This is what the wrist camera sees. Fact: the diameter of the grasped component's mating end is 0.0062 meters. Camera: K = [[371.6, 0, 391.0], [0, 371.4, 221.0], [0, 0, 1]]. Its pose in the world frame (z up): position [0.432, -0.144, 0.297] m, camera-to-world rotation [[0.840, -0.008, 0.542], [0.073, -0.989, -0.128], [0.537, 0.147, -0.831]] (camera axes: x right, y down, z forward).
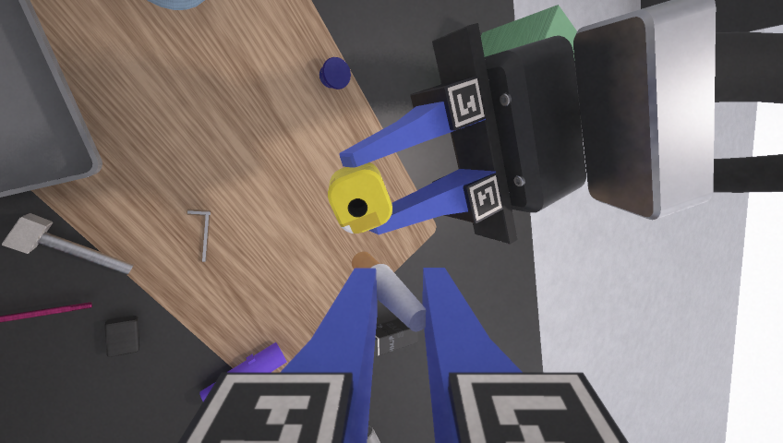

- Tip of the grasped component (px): (361, 261)
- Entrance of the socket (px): (357, 207)
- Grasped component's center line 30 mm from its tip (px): (416, 317)
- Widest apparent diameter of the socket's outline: 20 px
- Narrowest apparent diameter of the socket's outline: 19 px
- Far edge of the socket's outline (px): (358, 217)
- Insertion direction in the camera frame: [-0.11, -0.35, 0.93]
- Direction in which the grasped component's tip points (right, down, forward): [-0.48, -0.33, 0.81]
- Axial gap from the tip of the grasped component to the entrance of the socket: 29.2 mm
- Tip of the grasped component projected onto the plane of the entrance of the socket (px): (358, 225)
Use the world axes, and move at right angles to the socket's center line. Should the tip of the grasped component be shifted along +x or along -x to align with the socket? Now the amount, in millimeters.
-x, 1.2 mm
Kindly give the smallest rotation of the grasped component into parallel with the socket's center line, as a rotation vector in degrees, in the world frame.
[3, -22, -4]
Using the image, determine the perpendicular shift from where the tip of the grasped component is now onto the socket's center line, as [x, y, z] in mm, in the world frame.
[-1.2, 6.3, 1.0]
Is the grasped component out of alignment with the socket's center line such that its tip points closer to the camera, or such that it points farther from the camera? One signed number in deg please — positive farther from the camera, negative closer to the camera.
-3
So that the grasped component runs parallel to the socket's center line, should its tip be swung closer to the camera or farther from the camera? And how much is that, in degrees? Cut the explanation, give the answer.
Farther, 3°
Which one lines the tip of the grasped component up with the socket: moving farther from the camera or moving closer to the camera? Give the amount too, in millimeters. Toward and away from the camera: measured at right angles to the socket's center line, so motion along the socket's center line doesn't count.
Closer, 6.5 mm
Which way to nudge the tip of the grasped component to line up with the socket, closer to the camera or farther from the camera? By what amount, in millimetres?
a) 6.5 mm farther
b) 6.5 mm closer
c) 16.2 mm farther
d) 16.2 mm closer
b
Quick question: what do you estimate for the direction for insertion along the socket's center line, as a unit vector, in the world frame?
[0.41, 0.21, -0.88]
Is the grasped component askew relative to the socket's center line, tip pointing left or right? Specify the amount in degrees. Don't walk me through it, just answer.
Left, 22°
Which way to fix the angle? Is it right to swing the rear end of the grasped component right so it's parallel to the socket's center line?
No
